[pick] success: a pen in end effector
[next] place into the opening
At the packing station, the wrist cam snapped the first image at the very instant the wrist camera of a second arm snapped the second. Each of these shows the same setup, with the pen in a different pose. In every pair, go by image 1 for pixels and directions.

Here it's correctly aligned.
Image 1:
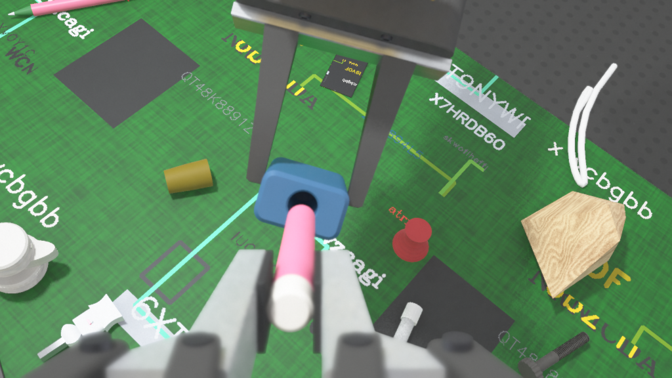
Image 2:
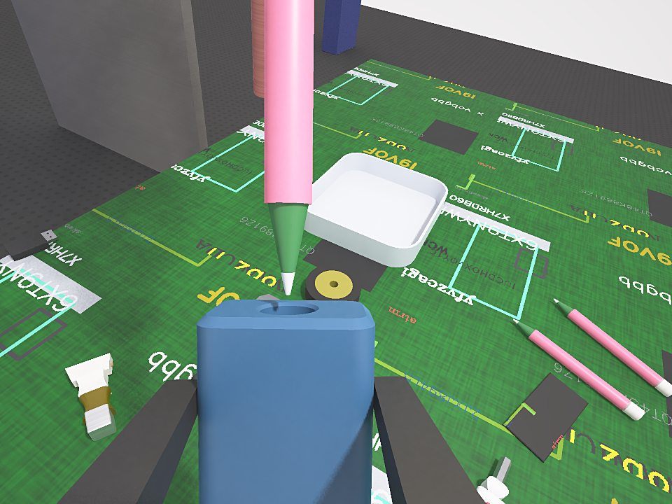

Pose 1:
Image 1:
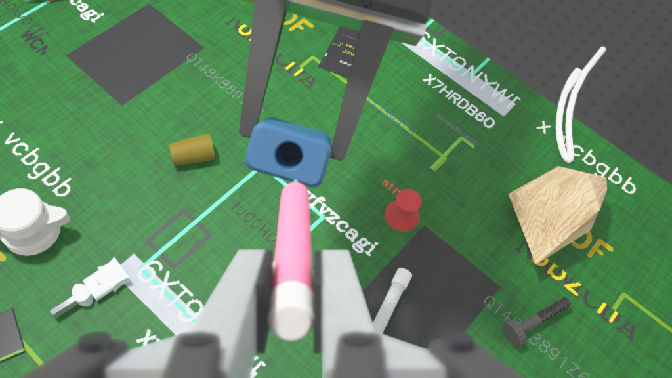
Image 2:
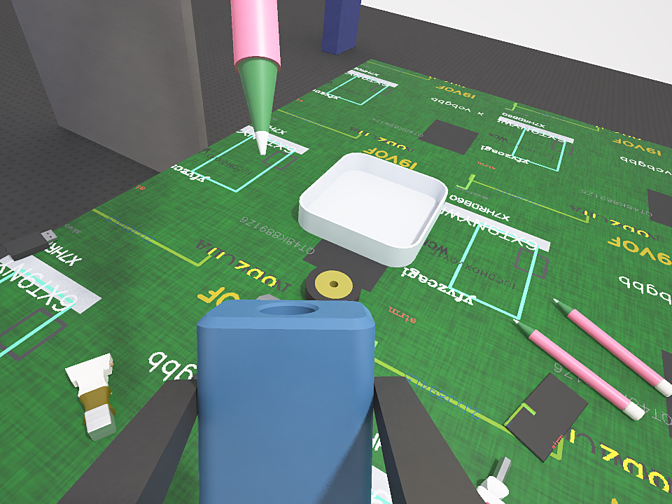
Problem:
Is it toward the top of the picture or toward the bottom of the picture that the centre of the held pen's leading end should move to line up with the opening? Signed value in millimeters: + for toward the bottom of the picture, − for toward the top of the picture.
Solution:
-6
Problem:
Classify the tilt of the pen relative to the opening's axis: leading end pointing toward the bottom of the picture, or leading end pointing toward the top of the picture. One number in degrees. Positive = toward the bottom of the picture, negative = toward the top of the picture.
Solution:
-7
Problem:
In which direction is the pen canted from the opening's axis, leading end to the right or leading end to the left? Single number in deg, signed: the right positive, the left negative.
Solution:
-2

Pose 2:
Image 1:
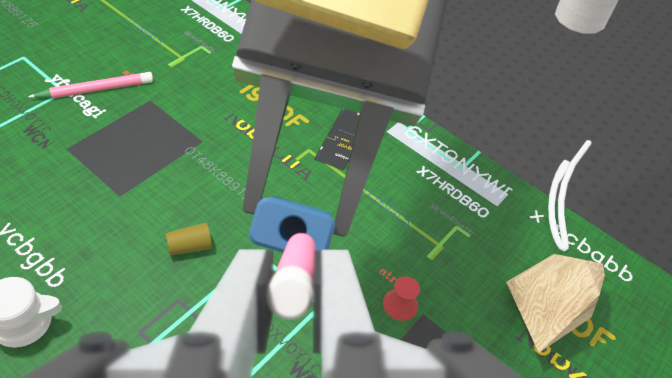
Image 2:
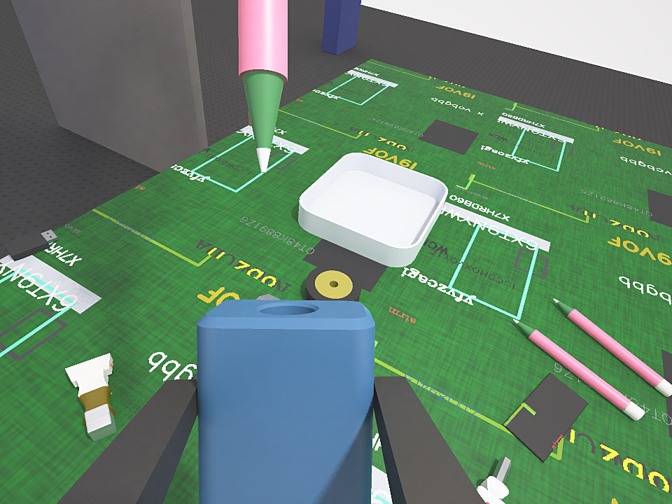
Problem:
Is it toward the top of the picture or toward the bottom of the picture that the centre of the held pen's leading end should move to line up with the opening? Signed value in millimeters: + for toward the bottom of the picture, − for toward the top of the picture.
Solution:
-3
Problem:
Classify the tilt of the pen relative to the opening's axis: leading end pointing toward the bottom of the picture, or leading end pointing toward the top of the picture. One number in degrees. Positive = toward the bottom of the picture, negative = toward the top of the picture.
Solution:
-1
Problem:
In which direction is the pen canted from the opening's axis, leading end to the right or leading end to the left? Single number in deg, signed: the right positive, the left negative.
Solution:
0

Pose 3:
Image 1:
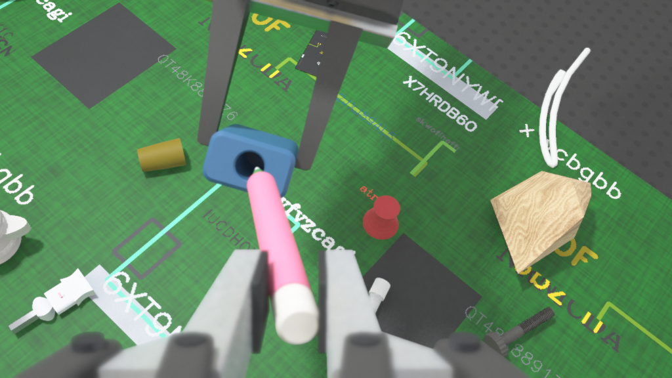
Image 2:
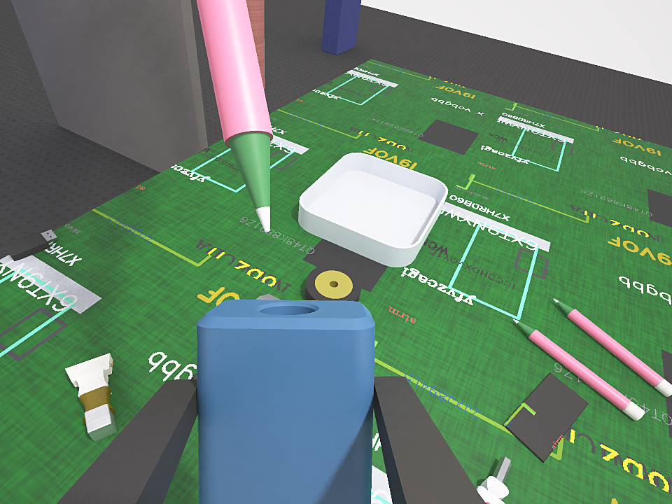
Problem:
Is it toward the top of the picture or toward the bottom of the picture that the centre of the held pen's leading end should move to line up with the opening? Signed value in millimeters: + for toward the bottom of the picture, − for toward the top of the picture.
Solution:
1
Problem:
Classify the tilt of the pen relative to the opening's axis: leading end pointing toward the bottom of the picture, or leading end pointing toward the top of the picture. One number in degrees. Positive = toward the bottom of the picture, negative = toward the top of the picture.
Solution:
-10
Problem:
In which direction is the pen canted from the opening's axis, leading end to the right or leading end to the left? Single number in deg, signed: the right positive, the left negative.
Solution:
-10
